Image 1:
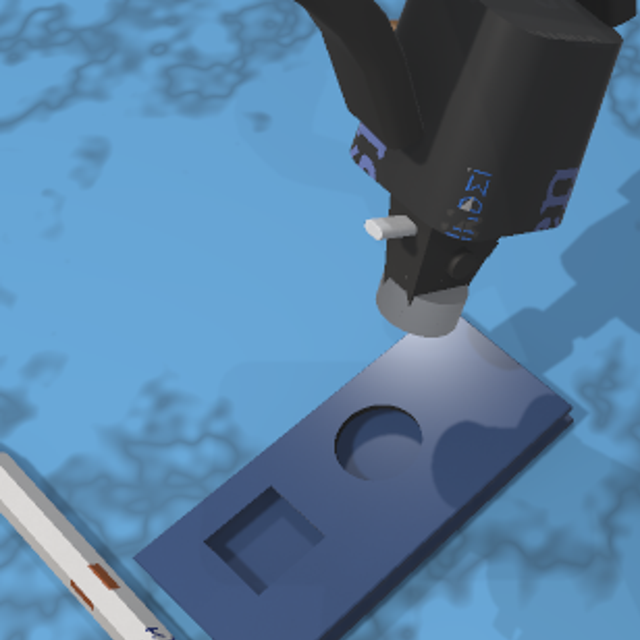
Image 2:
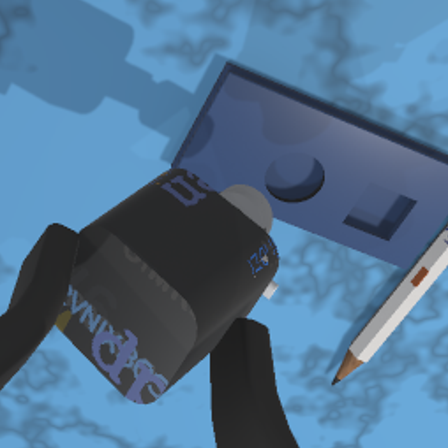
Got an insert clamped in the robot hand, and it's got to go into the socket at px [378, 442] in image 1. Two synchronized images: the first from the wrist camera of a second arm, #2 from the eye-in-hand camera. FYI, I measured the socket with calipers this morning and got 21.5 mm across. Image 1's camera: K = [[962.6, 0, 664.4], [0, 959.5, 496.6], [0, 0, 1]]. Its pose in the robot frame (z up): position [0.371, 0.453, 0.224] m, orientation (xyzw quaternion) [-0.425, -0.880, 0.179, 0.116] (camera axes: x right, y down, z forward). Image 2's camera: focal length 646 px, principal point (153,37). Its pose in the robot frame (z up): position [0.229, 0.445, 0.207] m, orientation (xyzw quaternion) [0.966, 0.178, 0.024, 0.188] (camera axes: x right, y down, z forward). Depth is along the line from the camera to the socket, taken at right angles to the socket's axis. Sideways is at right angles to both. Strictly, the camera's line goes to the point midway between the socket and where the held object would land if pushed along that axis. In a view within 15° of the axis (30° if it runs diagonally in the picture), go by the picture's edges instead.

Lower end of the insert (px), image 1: (415,312)
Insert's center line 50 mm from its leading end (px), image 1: (487,112)
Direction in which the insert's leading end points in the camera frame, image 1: [-0.43, 0.69, 0.58]
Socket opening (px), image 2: (294,178)
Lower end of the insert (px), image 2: (245,213)
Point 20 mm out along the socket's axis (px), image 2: (305,212)
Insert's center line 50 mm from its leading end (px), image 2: (168,273)
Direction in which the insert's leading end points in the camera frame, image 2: [0.50, -0.07, 0.86]
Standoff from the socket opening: 29 mm
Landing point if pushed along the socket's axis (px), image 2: (236,161)
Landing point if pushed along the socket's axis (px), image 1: (436,379)
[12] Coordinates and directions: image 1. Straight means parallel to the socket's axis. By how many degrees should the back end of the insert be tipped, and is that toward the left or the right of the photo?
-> 31°, toward the left.
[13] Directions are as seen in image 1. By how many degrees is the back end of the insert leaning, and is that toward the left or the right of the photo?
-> 31°, toward the right.
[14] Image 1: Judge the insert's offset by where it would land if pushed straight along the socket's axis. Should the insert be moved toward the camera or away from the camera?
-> toward the camera
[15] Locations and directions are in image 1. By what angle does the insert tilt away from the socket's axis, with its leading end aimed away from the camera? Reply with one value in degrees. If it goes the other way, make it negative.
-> -13
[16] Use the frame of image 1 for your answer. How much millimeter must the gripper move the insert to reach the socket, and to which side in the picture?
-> 19 mm to the left
